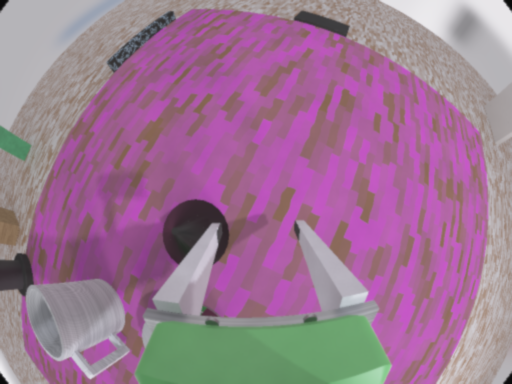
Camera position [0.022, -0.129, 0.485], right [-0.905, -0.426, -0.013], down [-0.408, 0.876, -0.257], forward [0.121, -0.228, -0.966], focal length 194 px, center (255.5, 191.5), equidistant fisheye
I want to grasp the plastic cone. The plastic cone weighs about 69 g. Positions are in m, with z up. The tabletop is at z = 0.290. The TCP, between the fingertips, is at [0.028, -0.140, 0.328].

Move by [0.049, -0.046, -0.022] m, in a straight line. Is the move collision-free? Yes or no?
Yes

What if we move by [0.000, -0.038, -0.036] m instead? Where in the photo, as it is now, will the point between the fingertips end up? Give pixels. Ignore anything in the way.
[273, 196]

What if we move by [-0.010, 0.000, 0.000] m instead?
[269, 232]

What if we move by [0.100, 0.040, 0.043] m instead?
[112, 207]

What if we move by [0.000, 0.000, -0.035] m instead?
[257, 230]

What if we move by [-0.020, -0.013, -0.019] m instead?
[283, 224]

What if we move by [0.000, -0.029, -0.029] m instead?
[270, 202]

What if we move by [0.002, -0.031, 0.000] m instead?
[271, 192]
